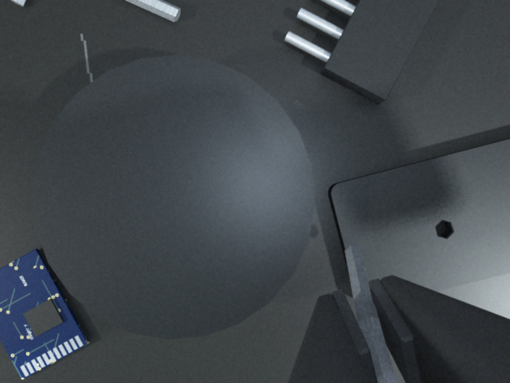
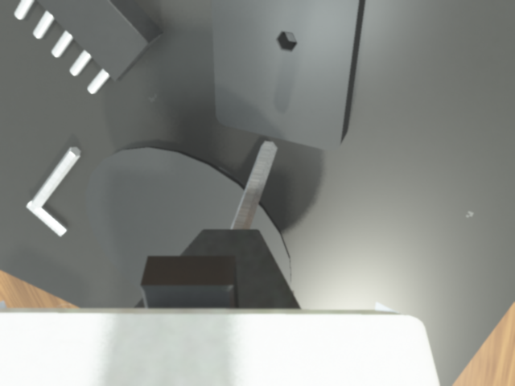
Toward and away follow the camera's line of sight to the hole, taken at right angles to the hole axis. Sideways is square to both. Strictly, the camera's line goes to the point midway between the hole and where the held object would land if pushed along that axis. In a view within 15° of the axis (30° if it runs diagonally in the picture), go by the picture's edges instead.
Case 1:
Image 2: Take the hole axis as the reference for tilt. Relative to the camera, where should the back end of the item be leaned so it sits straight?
Toward the camera
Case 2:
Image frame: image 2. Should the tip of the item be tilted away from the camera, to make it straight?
Yes
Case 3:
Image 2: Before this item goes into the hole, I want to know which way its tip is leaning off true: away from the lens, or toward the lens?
Toward the lens
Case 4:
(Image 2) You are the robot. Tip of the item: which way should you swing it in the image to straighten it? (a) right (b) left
a
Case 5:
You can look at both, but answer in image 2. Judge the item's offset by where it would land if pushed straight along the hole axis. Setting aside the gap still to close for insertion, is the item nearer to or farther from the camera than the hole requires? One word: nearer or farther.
farther
